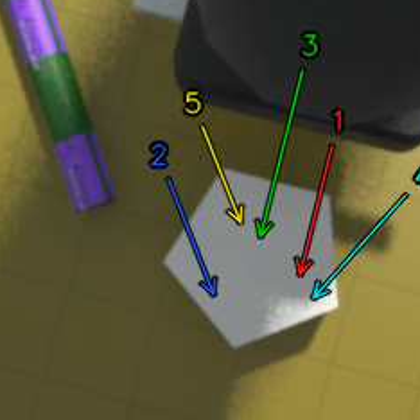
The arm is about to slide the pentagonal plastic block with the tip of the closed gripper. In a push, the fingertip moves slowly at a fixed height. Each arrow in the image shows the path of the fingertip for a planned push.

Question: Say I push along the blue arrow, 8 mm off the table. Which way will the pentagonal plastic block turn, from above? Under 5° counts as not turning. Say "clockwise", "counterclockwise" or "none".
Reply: counterclockwise

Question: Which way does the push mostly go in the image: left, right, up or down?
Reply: down

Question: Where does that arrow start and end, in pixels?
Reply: From (168, 178) to (213, 294)
